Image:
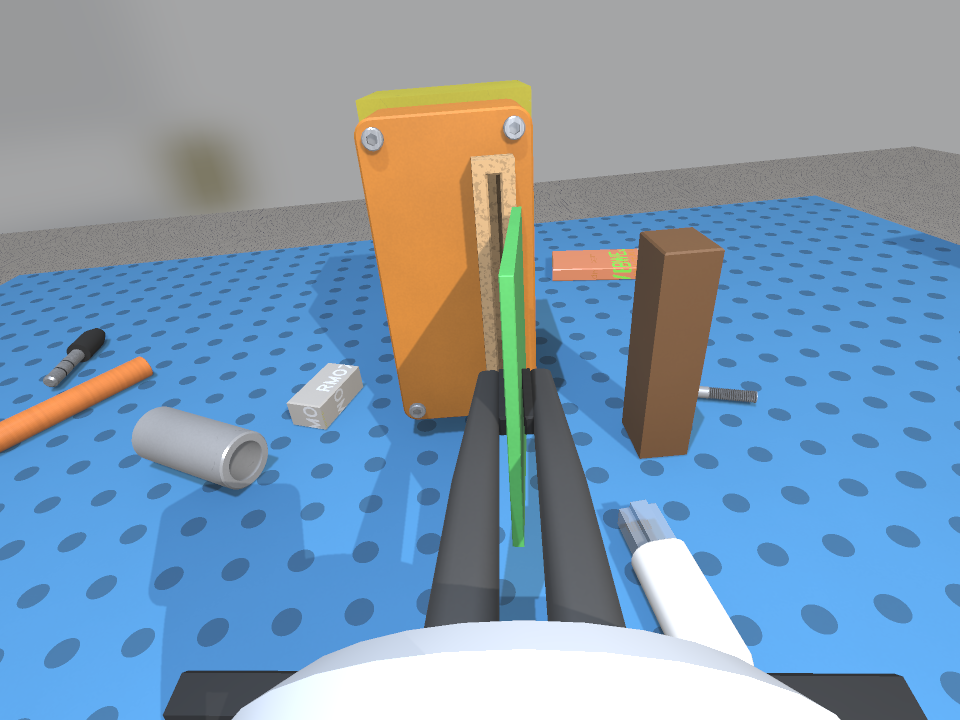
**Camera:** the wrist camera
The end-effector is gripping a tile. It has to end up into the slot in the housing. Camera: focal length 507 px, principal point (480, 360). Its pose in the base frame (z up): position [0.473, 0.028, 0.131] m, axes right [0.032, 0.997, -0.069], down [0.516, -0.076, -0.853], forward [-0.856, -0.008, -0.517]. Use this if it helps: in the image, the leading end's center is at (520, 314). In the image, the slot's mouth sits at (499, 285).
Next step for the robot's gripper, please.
Tilt the tile's back end 6° right and 5° away from the camera, pivoting on its leading end. Move the tile 5 mm left and 9 mm towards the camera. Then slide it straight in.

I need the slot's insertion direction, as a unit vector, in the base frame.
[-1.00, 0.00, 0.00]

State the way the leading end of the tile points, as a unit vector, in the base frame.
[-0.99, 0.12, -0.07]

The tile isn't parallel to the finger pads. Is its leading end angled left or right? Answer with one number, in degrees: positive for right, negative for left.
3

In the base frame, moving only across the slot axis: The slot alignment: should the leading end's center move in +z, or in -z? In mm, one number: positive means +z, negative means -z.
8

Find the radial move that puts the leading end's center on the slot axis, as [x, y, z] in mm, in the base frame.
[0.0, -5.8, 7.9]
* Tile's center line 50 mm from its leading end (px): (515, 395)
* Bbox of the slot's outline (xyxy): [487, 175, 509, 374]
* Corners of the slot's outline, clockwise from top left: (487, 176), (500, 175), (509, 373), (499, 374)
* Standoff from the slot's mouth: 6 mm
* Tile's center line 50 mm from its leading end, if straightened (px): (541, 407)
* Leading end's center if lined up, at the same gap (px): (500, 292)
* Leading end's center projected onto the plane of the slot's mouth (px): (518, 306)
